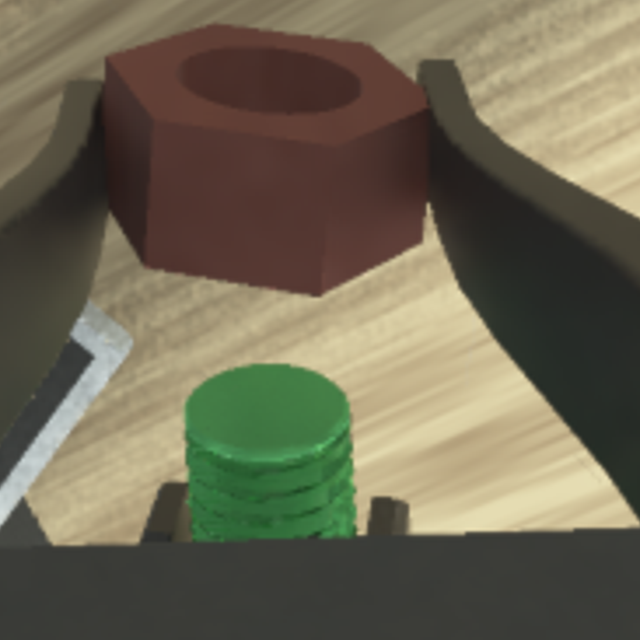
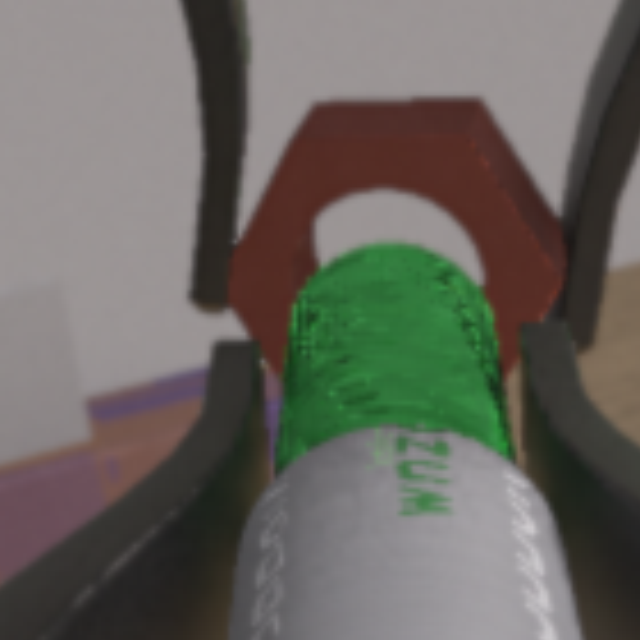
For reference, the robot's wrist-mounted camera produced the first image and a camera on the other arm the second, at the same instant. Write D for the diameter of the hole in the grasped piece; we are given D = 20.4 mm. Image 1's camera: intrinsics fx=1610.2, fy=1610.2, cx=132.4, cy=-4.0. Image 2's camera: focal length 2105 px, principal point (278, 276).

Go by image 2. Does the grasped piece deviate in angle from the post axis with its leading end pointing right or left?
Left
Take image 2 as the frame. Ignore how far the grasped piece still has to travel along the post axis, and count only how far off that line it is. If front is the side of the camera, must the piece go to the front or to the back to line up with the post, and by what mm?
To the front, 2.7 mm.
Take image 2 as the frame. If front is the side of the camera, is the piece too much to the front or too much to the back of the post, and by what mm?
Too much to the back, 2.7 mm.
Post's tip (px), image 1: (265, 404)
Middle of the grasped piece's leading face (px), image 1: (256, 219)
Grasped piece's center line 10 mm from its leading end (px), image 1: (263, 137)
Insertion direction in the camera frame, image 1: [0.08, 0.95, 0.30]
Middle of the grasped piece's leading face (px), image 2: (386, 285)
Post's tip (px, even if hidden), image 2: (390, 336)
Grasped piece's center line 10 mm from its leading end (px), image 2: (397, 256)
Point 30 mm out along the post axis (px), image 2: (385, 237)
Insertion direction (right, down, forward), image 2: [-0.03, 0.33, -0.94]
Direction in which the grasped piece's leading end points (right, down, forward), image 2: [-0.17, 0.31, -0.94]
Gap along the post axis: 22.1 mm
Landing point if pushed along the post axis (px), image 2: (389, 362)
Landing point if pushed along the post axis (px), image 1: (267, 391)
